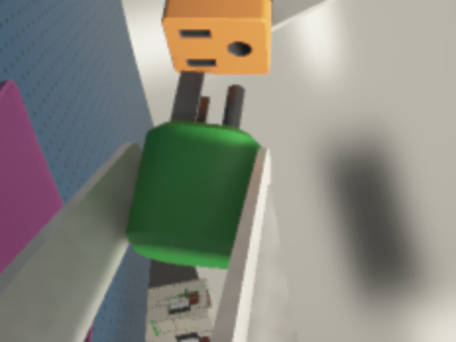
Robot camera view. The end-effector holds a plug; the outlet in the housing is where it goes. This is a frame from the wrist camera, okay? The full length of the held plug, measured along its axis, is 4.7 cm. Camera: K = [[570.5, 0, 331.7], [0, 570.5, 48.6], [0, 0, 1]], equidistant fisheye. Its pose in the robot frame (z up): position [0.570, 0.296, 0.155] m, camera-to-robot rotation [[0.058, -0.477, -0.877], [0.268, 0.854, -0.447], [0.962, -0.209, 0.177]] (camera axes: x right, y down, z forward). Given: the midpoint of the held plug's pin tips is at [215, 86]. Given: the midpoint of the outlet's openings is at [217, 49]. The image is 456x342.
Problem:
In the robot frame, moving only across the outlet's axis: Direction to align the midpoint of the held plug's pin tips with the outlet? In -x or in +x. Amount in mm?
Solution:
+x, 7.7 mm
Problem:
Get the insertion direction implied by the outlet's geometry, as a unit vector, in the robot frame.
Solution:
[-0.14, -0.96, 0.25]
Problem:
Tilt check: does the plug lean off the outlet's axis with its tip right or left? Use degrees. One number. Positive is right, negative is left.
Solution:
4
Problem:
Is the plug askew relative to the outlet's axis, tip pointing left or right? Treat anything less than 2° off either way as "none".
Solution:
right
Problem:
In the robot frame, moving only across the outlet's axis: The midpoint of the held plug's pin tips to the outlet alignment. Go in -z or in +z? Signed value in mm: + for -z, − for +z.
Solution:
-1.2
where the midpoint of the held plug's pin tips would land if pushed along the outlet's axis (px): [217, 66]
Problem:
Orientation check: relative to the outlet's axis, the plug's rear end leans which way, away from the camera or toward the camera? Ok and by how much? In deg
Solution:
away, 3°
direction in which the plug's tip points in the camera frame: [0.05, -0.82, 0.57]
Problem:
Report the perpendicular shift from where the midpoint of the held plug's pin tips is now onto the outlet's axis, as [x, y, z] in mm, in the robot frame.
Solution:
[7.7, -0.8, 1.2]
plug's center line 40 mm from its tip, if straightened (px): [202, 230]
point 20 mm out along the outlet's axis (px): [210, 115]
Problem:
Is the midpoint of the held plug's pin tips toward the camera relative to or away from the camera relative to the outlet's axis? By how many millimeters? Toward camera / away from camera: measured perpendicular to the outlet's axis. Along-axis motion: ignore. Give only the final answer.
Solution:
away, 7.8 mm
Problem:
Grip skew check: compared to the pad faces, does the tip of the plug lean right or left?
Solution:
right
